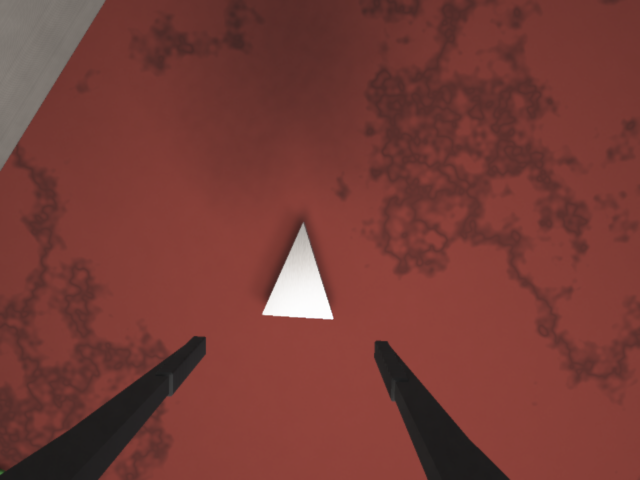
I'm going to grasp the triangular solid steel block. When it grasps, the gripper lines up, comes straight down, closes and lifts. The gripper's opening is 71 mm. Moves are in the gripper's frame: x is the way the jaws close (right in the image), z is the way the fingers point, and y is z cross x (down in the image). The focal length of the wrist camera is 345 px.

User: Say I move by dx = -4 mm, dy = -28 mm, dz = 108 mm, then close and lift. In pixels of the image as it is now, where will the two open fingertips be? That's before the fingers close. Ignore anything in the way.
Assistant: (249, 252) and (346, 255)

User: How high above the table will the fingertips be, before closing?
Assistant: 18 mm

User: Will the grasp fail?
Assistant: No.

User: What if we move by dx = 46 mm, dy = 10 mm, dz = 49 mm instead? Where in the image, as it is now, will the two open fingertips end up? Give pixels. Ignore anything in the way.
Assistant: (316, 332) and (440, 336)

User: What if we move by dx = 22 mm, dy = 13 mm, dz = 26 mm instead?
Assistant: (267, 353) and (408, 356)

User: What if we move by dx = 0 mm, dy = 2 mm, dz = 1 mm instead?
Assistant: (207, 349) and (373, 353)

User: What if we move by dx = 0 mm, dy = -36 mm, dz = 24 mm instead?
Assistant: (222, 254) and (369, 258)
